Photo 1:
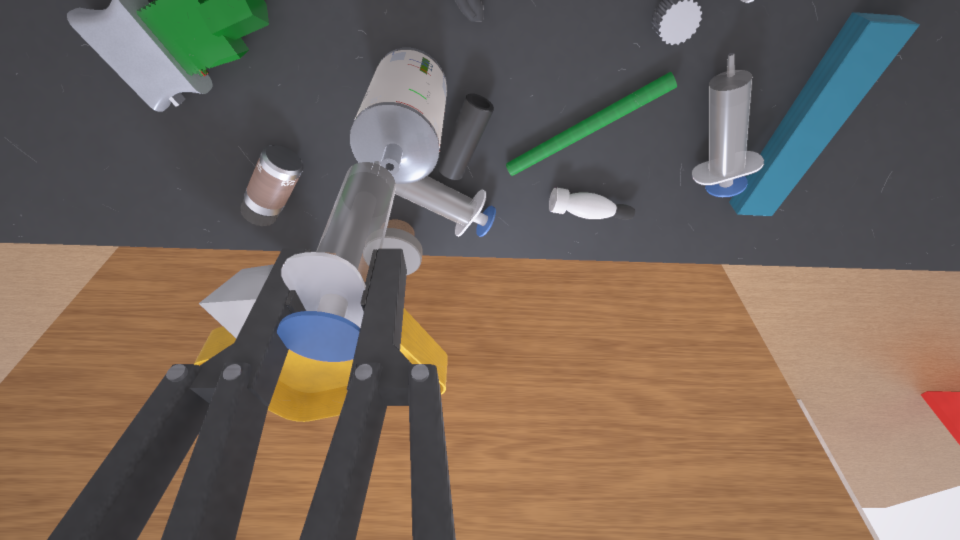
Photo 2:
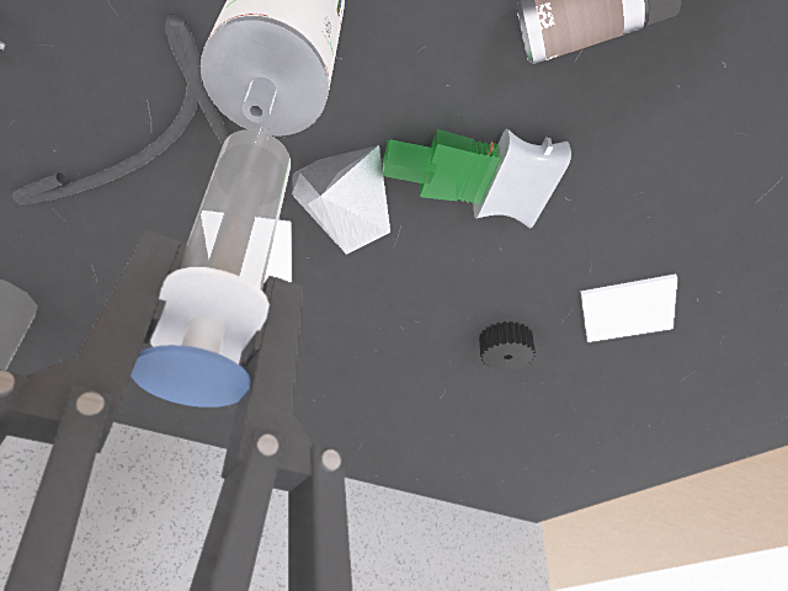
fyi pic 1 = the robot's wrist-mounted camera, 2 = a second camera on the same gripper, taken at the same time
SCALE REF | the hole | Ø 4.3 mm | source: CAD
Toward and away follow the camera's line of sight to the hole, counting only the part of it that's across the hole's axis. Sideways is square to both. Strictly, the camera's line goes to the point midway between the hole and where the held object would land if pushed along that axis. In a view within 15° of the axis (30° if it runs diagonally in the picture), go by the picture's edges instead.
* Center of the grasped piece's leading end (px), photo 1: (377,163)
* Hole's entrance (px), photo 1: (389,166)
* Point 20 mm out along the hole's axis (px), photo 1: (383,192)
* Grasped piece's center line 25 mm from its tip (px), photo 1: (367,196)
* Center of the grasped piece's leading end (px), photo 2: (265,129)
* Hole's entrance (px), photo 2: (256,111)
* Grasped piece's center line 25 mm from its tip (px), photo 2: (251,176)
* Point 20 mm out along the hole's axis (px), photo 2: (244,147)
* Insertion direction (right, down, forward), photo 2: [0.02, -0.78, 0.63]
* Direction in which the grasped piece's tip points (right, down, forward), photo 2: [0.02, -0.78, 0.63]
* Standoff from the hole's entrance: 3 mm
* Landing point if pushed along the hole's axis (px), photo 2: (266,125)
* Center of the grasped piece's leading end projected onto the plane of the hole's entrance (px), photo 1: (378,160)
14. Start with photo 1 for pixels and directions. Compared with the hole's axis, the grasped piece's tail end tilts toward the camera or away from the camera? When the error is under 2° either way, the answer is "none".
none
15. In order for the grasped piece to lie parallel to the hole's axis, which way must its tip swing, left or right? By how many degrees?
0°
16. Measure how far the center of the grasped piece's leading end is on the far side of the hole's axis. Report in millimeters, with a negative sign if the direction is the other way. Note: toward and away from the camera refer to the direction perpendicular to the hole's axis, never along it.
-1
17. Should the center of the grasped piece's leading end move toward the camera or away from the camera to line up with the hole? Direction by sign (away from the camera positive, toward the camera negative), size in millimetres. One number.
+1
